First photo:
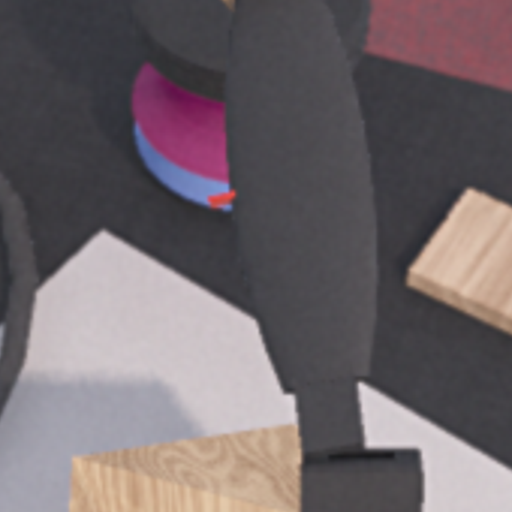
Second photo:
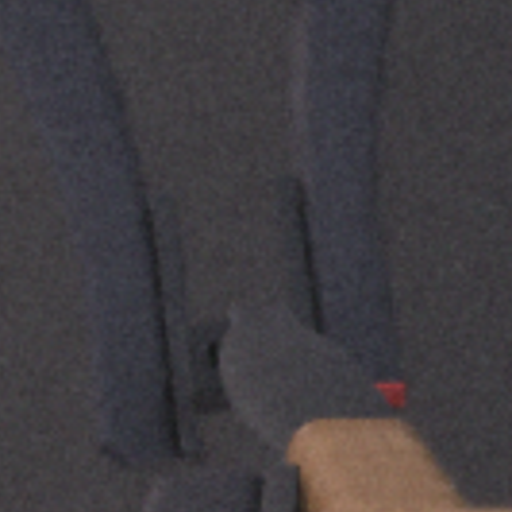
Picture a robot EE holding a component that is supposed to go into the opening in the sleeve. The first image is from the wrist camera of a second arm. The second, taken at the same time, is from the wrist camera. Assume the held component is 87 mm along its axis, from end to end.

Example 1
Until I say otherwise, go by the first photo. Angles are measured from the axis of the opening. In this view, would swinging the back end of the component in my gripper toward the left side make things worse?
Yes
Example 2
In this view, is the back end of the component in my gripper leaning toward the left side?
Yes
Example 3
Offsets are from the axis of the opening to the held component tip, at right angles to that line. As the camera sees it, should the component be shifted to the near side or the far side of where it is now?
the far side
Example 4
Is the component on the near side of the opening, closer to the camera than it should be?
Yes
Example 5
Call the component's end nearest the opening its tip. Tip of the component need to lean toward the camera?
No
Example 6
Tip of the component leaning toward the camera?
Yes
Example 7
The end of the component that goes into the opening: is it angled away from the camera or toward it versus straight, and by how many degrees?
Toward the camera, 32°
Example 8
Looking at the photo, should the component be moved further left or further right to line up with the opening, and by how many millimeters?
Further right, 2 mm
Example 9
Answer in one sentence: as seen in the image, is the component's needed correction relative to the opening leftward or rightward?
Its needed correction is rightward.
